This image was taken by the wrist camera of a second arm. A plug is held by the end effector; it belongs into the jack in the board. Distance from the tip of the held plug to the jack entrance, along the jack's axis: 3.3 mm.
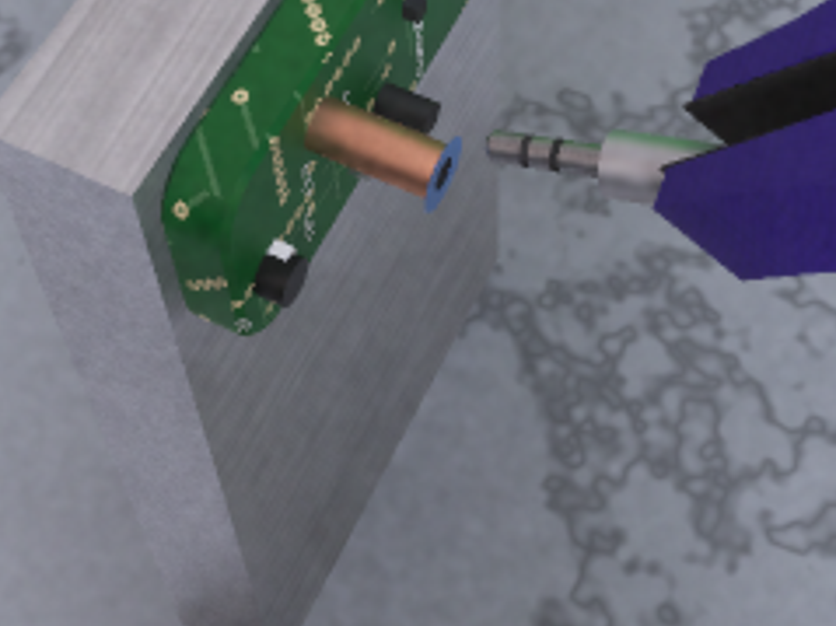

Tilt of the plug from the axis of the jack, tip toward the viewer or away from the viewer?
away
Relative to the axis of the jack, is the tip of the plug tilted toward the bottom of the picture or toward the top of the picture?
down
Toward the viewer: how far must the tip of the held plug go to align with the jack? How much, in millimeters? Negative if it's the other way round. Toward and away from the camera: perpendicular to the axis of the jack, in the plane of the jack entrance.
1.0
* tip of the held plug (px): (490, 145)
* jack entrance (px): (443, 174)
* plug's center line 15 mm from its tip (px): (620, 164)
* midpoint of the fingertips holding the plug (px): (714, 172)
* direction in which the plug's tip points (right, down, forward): [-0.92, -0.09, 0.39]
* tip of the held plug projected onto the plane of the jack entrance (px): (462, 133)
